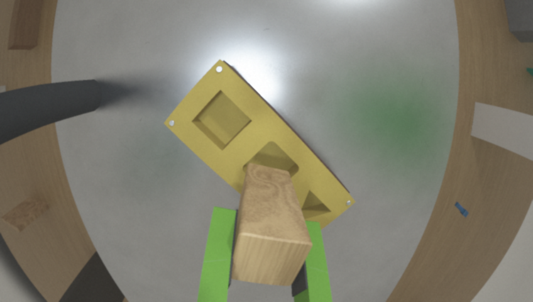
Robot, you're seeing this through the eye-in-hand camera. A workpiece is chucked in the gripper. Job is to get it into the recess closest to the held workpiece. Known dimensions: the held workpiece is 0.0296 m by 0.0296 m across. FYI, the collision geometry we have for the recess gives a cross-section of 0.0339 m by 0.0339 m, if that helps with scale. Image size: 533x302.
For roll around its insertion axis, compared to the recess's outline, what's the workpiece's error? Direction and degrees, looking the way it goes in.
Counterclockwise 32°
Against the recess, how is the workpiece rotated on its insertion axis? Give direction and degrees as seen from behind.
Anticlockwise 32°
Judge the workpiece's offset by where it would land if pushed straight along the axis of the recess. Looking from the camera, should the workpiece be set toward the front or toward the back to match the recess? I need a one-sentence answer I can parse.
It should be set toward the front.
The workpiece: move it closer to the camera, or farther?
Closer
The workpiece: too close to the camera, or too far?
Too far
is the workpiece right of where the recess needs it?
no
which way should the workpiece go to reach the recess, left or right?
right
